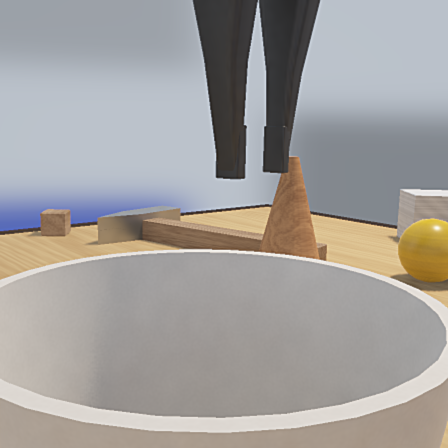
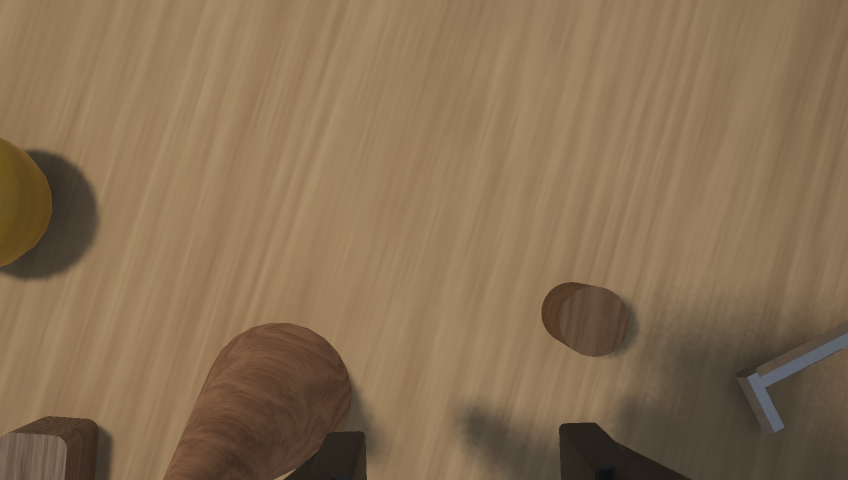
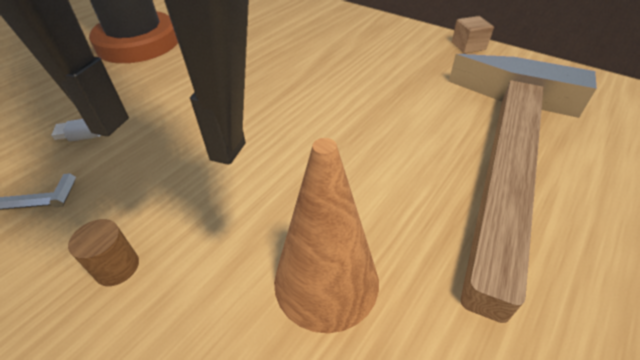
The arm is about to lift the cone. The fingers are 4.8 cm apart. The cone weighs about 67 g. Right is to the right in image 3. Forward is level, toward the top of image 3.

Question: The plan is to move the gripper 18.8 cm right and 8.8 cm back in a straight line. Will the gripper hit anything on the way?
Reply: Yes
